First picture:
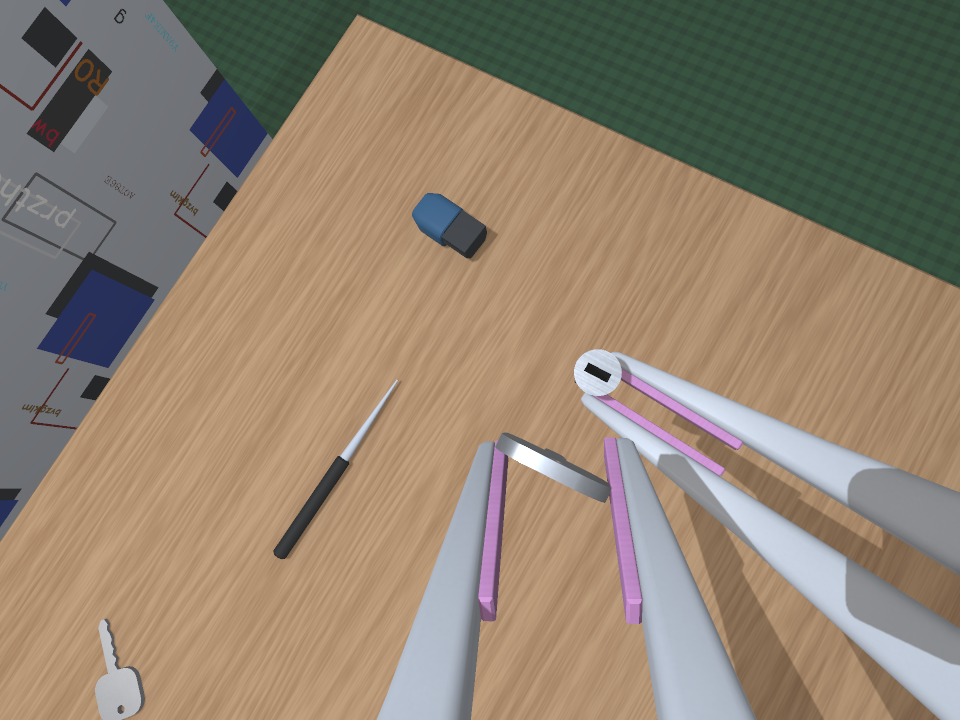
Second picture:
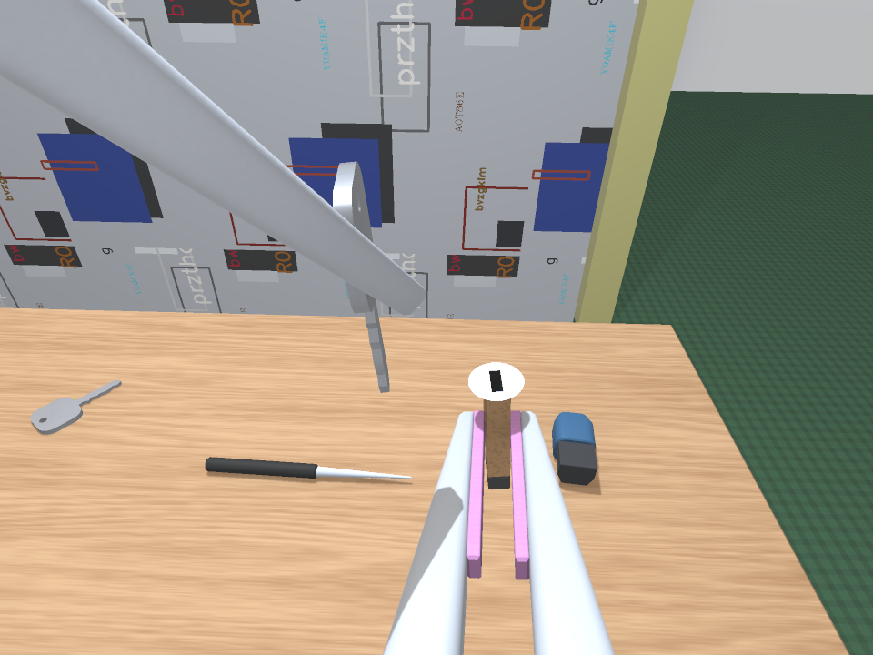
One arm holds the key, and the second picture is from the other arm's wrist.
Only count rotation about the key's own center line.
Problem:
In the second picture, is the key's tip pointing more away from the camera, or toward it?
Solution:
Away
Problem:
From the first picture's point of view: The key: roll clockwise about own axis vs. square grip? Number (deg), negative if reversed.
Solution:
28
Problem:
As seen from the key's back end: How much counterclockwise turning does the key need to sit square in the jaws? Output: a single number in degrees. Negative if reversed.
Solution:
28
